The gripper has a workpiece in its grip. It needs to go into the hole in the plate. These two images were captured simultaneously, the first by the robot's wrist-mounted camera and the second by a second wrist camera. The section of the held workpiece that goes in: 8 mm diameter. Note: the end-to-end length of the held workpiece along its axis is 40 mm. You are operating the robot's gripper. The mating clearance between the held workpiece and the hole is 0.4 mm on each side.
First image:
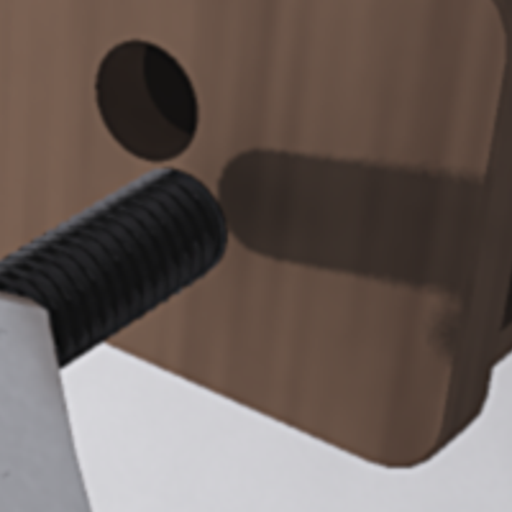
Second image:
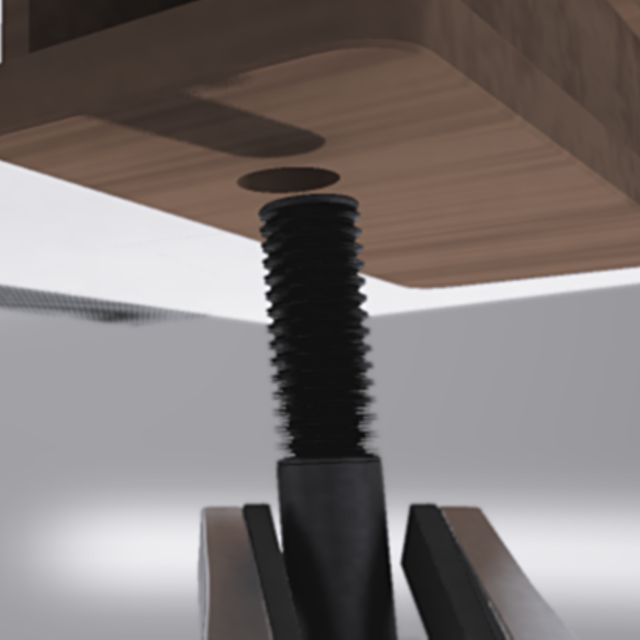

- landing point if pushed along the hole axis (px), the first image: (218, 198)
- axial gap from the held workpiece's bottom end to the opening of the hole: 4 mm
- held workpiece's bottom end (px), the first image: (181, 220)
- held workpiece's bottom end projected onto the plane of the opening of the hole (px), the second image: (306, 152)

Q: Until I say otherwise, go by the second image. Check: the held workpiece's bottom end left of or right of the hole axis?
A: right

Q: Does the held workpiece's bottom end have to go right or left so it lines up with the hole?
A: left
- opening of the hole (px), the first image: (145, 101)
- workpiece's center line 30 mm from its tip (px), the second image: (339, 606)

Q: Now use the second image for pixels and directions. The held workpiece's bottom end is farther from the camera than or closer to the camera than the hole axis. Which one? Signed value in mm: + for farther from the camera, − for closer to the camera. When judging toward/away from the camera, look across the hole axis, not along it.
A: -8

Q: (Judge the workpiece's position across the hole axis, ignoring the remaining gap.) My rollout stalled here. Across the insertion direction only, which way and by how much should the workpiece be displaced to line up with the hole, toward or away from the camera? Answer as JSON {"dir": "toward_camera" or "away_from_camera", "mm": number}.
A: {"dir": "away_from_camera", "mm": 8}
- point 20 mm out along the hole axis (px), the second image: (296, 414)
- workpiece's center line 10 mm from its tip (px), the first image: (87, 279)

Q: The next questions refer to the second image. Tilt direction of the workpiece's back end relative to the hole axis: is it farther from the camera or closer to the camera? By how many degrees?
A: closer, 0.4 deg
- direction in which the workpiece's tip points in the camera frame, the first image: [0.69, -0.41, 0.60]

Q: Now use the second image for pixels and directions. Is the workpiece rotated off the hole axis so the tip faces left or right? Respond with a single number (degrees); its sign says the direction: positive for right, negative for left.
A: -2.1

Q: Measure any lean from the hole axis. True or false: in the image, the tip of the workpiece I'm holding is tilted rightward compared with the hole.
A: False
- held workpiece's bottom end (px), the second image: (308, 205)
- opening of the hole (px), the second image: (288, 180)

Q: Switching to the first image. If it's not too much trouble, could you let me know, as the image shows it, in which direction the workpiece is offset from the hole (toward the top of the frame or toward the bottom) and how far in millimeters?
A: Toward the bottom of the frame, 8 mm

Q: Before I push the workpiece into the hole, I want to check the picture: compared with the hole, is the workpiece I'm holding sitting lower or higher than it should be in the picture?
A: lower
